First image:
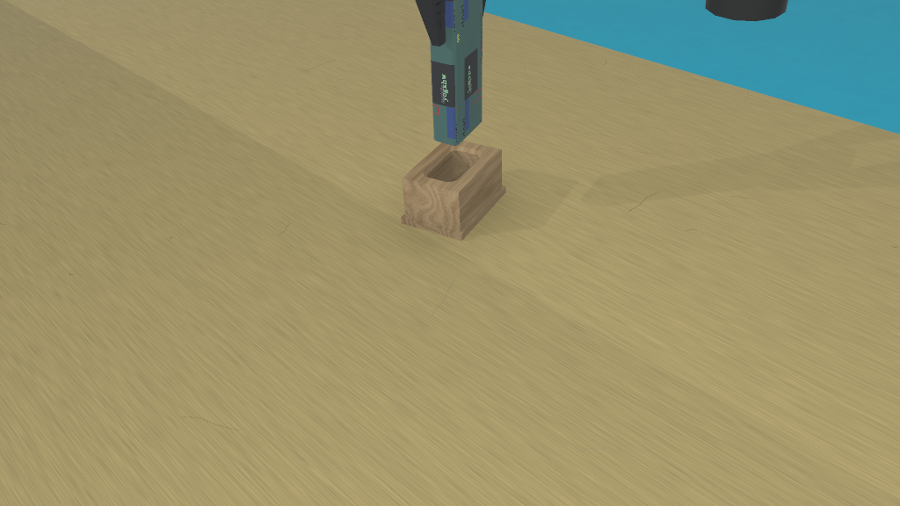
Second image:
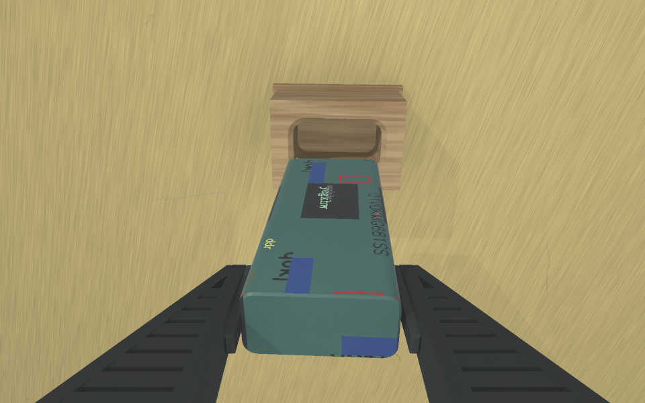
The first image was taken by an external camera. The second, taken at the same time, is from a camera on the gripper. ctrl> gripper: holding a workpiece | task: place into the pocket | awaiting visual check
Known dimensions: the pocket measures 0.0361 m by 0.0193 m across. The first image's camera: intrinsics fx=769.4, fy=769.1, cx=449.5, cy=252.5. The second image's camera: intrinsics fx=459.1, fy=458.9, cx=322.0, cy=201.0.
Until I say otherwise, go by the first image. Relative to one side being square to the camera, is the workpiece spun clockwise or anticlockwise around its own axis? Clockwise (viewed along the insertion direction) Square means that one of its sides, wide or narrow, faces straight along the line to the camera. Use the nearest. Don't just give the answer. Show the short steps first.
Across its leading end, its midline runs from (446, 127) to (470, 133)
Square to the camera, that would run from (445, 130) to (471, 130)
So it's rolled about 29° clockwise
So: clockwise
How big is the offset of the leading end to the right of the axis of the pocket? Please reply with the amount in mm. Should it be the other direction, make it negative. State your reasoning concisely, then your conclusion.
Leading end at (458, 130), pocket at (453, 163)
Gap along the axis ≈ 23.7 mm
Pushed straight in, it lands at (459, 166)
Its miss has a component of 6.6 px to the right
Scale that way ≈ 1.71 px/mm
Offset = 6.6 / 1.71 = 3.9 mm
So: +3.9
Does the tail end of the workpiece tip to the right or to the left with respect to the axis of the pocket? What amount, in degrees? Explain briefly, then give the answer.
Leading end at (458, 130)
50 mm back along its center line: (456, 46)
If it were straight, that would be at (455, 45)
The difference has a component of 1.8 px to the right
At about 1.9 px/mm, that's 1.8 / 1.9 = 0.9 mm
Its tail end leans asin(0.9 / 50) = 1° that way, so its leading end points to the left
So: right, 1°
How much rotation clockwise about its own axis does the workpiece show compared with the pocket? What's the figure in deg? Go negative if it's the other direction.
-1
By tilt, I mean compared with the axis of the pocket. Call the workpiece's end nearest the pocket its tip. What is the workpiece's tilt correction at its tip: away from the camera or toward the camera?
The tip needs 2° toward the camera.
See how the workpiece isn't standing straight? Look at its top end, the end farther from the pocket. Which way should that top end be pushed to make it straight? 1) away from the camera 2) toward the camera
1
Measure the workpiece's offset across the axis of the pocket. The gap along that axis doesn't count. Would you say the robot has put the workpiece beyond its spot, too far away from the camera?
No
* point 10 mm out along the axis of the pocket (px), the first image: (452, 148)
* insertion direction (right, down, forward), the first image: [0.04, 0.80, 0.60]
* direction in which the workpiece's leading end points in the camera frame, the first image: [0.02, 0.78, 0.63]
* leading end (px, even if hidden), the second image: (332, 179)
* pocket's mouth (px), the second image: (337, 146)
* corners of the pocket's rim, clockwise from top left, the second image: (292, 122), (382, 124), (380, 170), (293, 168)
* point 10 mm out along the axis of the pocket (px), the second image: (337, 153)
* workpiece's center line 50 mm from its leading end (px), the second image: (326, 249)
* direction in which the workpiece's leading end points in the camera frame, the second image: [0.05, -0.42, 0.91]
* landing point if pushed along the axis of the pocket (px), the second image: (332, 159)
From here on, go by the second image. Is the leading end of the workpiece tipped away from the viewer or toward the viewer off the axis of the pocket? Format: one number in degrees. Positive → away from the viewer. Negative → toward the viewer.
-2
